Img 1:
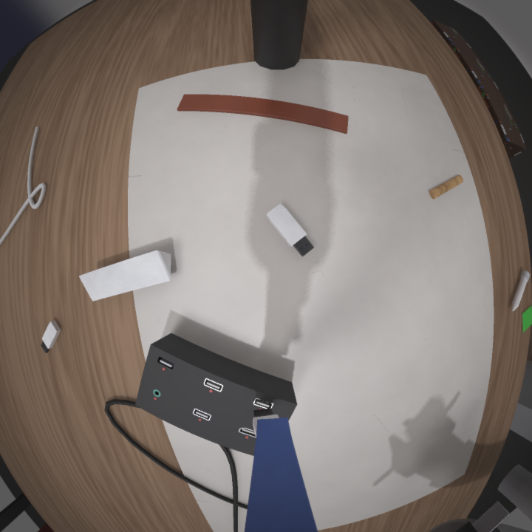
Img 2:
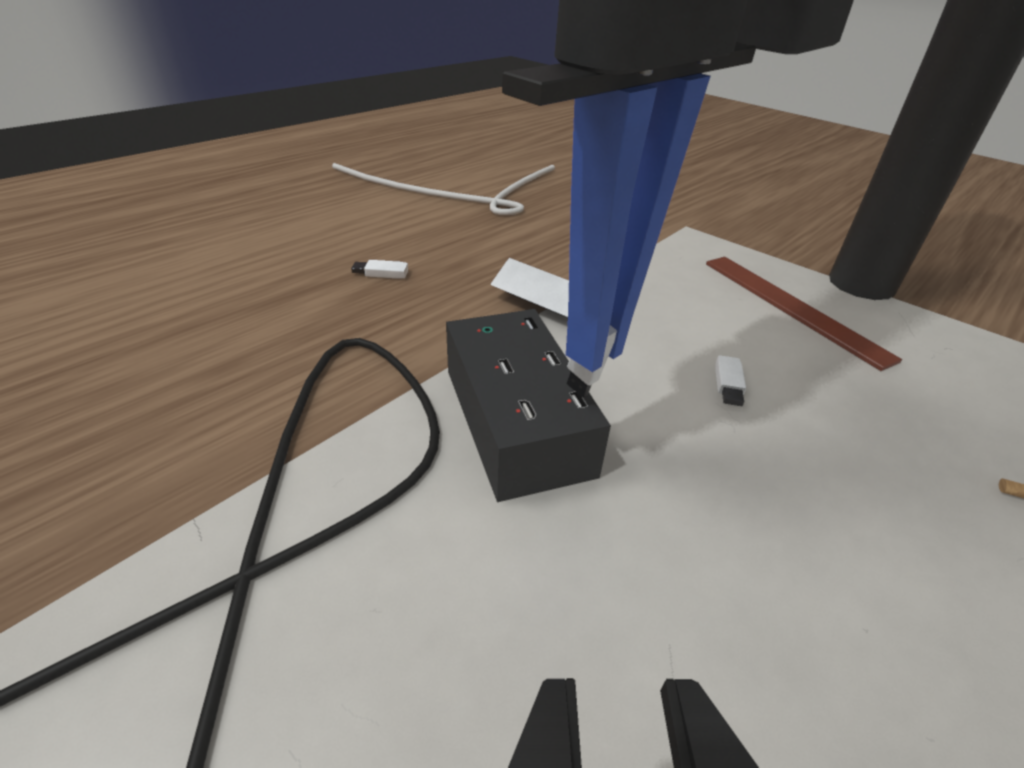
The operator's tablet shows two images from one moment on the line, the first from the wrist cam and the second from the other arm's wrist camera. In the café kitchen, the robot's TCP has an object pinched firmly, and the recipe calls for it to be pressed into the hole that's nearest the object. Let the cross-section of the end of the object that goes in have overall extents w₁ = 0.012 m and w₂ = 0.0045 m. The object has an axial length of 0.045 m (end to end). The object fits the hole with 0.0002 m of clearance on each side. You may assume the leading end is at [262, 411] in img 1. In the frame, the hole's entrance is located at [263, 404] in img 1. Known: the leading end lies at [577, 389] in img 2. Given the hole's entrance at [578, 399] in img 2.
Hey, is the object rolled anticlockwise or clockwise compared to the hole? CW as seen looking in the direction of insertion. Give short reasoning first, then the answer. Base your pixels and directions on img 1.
Across its leading end, its midline runs from [253, 412] to [271, 410]
Matched to the hole, that would run from [254, 409] to [270, 413]
So it's rolled about 25° anticlockwise
Final answer: Anticlockwise
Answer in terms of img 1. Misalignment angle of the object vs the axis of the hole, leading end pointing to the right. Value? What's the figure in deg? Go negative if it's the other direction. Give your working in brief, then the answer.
Leading end at [262, 411]
10 mm back along its center line: [264, 419]
If it were straight, that would be at [262, 419]
The difference has a component of 2.7 px to the right
At about 1.56 px/mm, that's 2.7 / 1.56 = 1.7 mm
Its tail end leans asin(1.7 / 10) = 10° that way, so its leading end points to the left
Final answer: -10
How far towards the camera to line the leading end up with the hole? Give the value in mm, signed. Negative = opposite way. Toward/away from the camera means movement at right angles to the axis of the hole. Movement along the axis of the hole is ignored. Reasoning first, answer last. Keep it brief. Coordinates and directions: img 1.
Img 1: leading end at [262, 411], hole at [263, 404]
Img 2: leading end at [577, 389], hole at [578, 399]
Let g be the gap along the axis, d the offset away from img 1's camera, and s the offset to the right in img 1
s ≈ -0.3 mm
In img 1 it looks 5.5 mm out along the axis: 0.5 g + 0.87 d = 5.5
In img 2 it looks 5.2 mm out along the axis: 0.76 g - 0.49 d - 0.43 s = 5.2
Solving: g = 7.8 mm, d = 1.8 mm
Final answer: +1.8
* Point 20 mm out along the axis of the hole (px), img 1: [262, 418]
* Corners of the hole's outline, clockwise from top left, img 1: [256, 398], [272, 404], [270, 409], [253, 403]
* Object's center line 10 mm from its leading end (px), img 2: [581, 376]
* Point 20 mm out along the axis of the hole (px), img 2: [582, 370]
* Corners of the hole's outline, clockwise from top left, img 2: [569, 393], [578, 391], [587, 406], [578, 408]
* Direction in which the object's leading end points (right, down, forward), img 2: [-0.16, 0.67, 0.73]
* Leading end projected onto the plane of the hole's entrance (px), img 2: [575, 400]
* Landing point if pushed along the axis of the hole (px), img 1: [262, 406]
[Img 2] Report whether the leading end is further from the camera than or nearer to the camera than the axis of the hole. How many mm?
Nearer, 1.2 mm
